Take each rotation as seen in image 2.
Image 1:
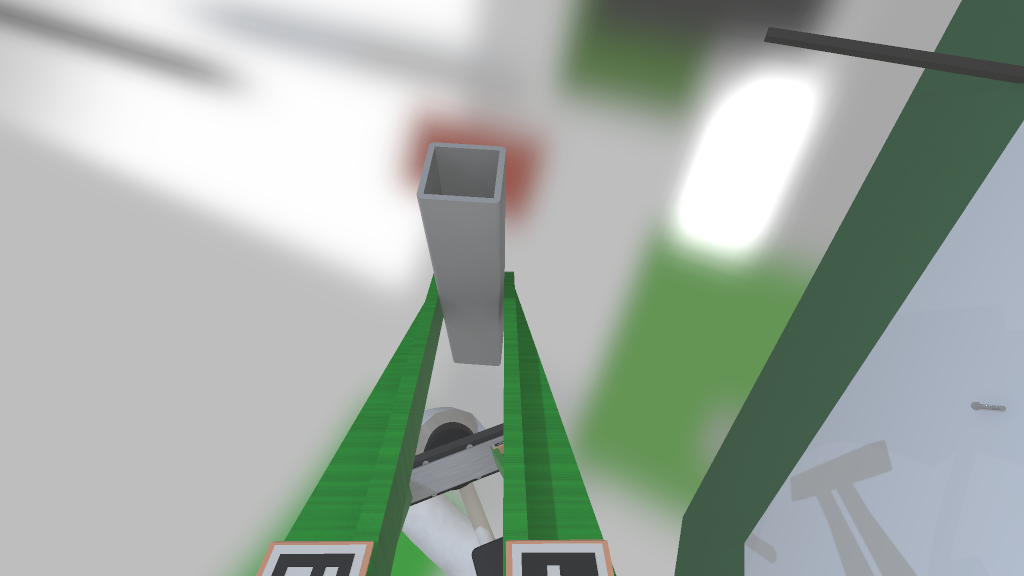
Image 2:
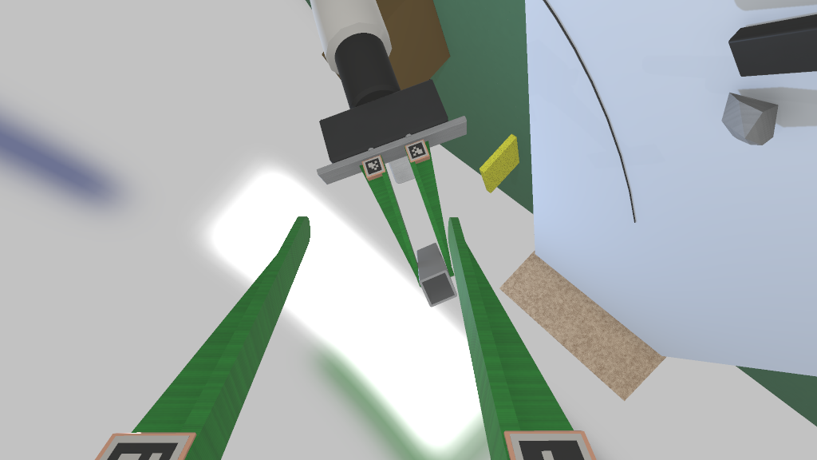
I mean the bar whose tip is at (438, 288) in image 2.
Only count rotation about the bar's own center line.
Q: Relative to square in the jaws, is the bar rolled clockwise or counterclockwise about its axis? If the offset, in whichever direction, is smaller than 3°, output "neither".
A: Counterclockwise

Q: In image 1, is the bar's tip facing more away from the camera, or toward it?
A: Away

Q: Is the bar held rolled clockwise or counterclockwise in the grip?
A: Counterclockwise
